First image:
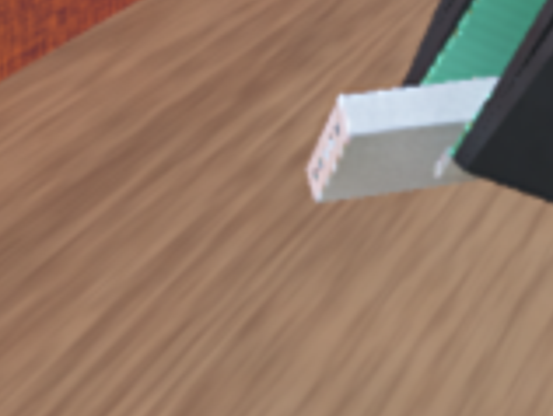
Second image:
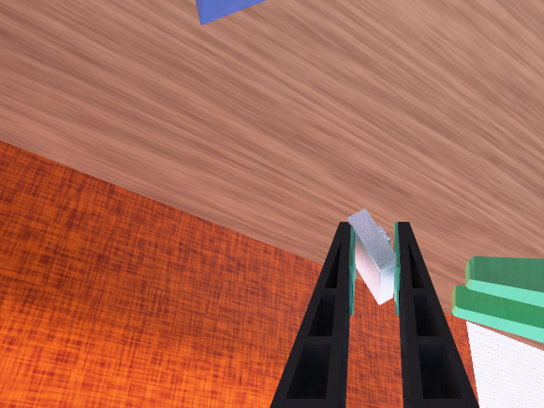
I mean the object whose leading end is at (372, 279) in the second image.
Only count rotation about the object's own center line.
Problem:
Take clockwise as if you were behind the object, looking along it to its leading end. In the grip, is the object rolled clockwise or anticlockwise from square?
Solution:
Anticlockwise
